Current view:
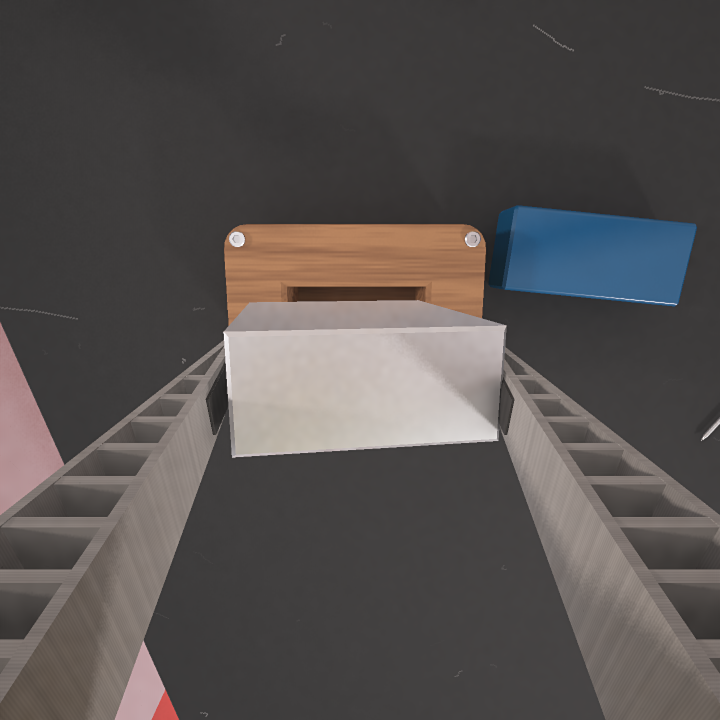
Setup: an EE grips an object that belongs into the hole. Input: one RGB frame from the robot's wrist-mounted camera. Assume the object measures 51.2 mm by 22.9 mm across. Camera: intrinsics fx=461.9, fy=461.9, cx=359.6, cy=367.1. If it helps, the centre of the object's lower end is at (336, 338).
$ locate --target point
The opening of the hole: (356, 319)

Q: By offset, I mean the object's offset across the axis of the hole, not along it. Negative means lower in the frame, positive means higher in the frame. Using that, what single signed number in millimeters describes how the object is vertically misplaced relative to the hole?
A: -1.5 mm
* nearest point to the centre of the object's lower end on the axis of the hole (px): (355, 333)
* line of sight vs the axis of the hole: 7 degrees
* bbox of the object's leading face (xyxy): [252, 302, 415, 374]
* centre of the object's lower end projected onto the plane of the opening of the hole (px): (341, 323)
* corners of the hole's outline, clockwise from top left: (286, 286), (426, 286), (424, 351), (288, 351)
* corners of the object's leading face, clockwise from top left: (252, 304), (415, 302), (413, 369), (256, 374)

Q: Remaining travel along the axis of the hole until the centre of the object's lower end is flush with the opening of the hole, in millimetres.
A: Hard to tell when looking along the axis: probably 26 to 45 mm. A look from the side would help.
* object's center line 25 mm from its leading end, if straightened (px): (331, 353)

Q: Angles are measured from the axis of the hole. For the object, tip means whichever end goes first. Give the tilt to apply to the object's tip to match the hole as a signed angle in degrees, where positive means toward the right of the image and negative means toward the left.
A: +9°

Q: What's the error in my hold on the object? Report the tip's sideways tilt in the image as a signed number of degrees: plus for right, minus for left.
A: -9°
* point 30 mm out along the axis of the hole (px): (355, 330)
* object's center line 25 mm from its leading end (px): (346, 353)
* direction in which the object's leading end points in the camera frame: [-0.16, -0.22, 0.96]
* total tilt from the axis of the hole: 9 degrees
